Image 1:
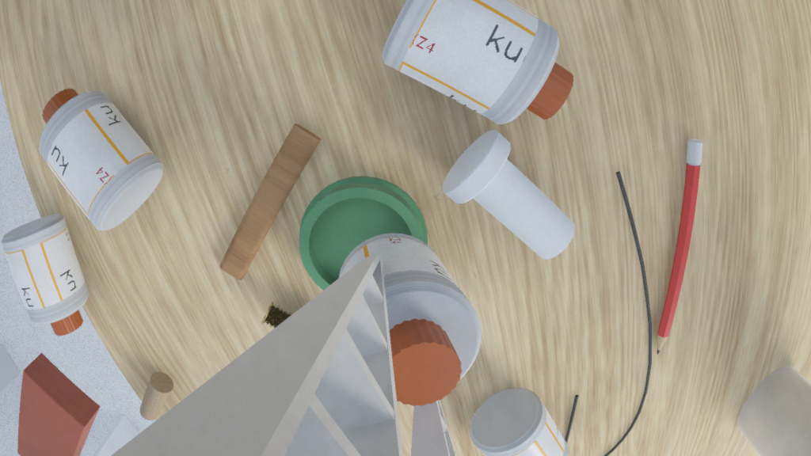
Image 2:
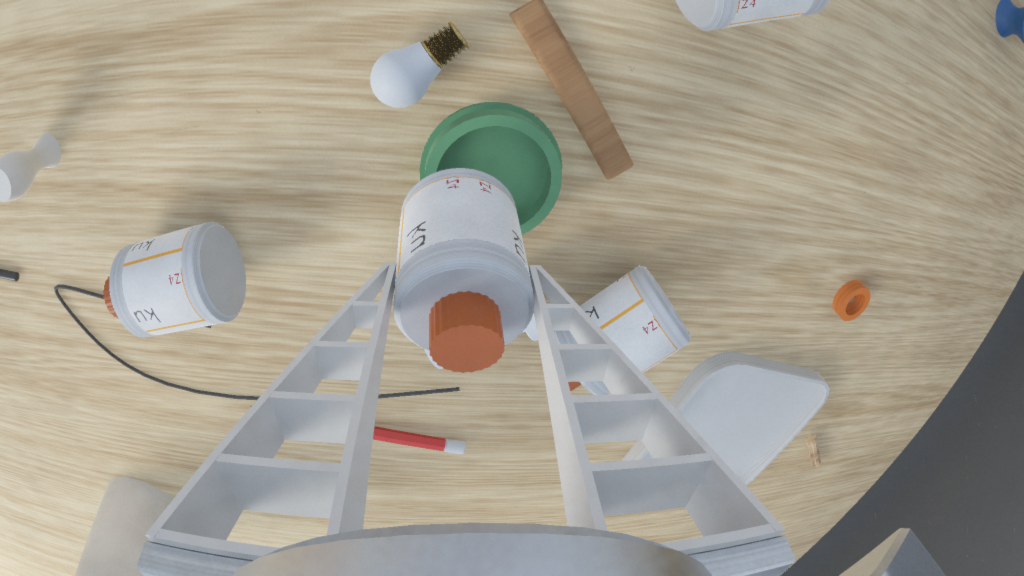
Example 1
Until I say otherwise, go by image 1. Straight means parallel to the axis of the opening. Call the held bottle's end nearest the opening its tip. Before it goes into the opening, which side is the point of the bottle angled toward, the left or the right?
It's angled toward the left.
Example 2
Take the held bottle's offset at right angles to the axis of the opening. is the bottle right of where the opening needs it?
yes
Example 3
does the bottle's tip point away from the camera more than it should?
yes
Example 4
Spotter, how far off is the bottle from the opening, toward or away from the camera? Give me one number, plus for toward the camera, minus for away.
-7.2 mm
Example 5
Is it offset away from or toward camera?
Away
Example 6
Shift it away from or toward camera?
Toward
